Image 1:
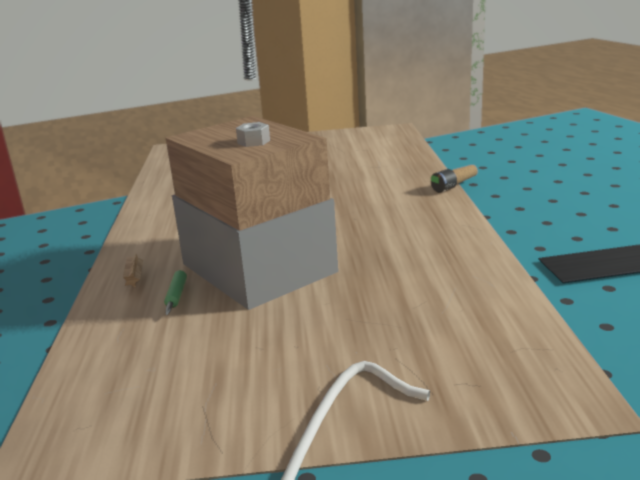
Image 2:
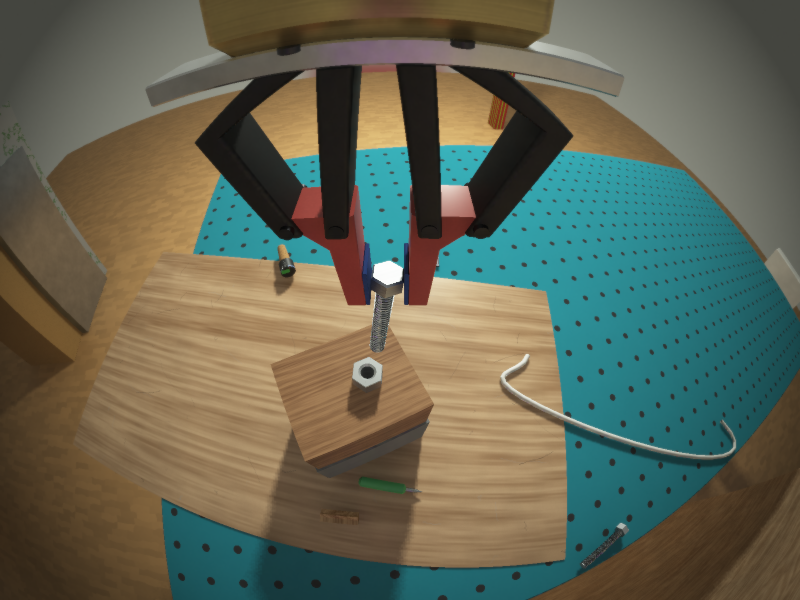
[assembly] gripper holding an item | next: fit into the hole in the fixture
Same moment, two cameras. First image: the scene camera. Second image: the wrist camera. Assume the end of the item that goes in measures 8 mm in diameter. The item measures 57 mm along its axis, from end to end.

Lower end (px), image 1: x=250, y=78
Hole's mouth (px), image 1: x=252, y=126
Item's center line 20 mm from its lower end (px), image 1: x=247, y=44
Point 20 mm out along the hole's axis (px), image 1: x=248, y=94
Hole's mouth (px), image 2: x=367, y=371
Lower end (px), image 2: x=377, y=346
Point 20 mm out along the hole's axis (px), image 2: x=365, y=357
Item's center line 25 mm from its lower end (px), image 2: x=381, y=319
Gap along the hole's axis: 30.3 mm
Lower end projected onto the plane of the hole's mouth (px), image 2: x=378, y=369
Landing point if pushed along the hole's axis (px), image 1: x=255, y=128
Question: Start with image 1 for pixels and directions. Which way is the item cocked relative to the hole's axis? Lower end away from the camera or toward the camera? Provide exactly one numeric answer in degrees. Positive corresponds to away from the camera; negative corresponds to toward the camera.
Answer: 5
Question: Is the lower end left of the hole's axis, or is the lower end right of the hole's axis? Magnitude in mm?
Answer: 1.9 mm right
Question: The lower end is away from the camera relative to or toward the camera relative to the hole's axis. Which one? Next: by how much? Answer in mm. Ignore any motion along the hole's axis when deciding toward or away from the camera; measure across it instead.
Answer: 6.3 mm toward
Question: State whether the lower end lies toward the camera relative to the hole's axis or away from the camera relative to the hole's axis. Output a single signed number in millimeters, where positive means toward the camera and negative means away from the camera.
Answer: 6.3
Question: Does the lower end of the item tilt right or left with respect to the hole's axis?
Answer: Left
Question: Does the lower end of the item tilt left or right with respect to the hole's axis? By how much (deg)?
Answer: 2° left
